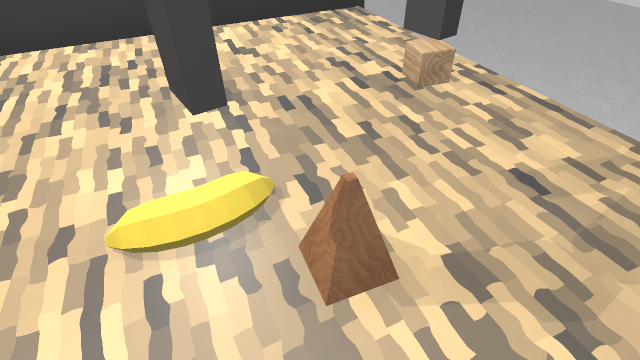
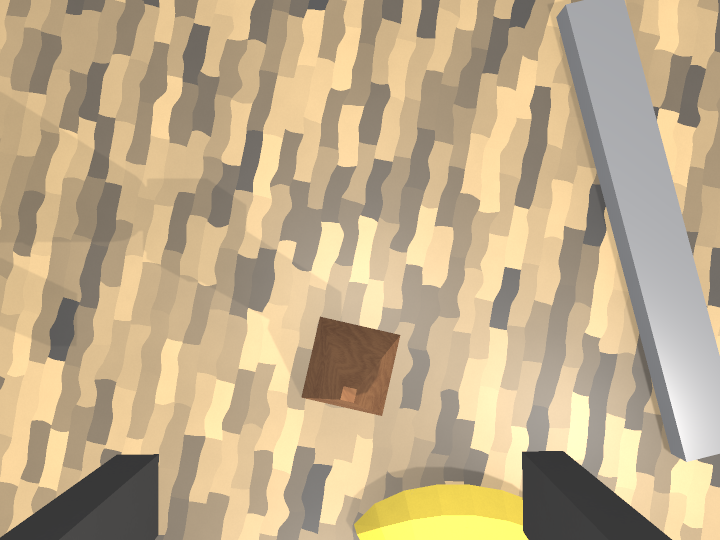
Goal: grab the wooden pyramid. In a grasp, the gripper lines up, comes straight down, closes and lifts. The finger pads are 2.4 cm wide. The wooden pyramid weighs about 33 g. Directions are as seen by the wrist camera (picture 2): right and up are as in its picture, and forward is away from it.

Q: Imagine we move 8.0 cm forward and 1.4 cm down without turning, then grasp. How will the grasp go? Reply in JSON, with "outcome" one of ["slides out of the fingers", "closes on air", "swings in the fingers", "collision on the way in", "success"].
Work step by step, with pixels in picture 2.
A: Open fingertips: (231, 442) and (462, 440)
Their height above the table: 4.0 cm
Way in: clear.
Between the pads: nothing. They close 0.4 cm to the side of it.
Answer: {"outcome": "closes on air"}

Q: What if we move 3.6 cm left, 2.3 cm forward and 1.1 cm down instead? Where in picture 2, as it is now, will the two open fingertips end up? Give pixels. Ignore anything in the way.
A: (83, 493) and (395, 490)

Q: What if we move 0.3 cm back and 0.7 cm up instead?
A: (155, 475) and (525, 472)

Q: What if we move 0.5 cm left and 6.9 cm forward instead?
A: (215, 420) and (458, 418)
